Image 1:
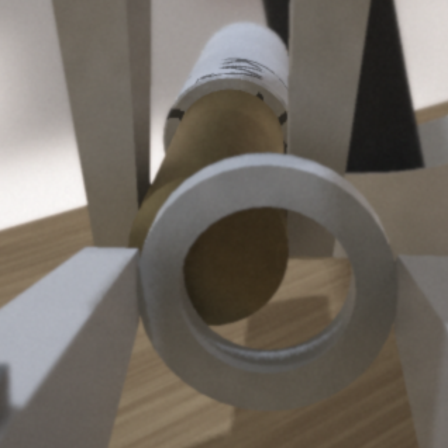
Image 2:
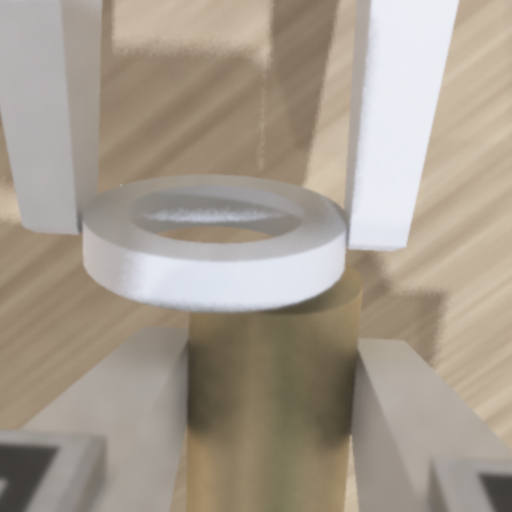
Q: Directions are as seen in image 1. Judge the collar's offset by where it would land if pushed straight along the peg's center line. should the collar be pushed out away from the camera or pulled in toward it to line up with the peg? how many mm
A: pulled in toward the camera, 1 mm

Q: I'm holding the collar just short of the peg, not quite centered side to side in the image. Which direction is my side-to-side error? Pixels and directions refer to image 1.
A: Rightward.
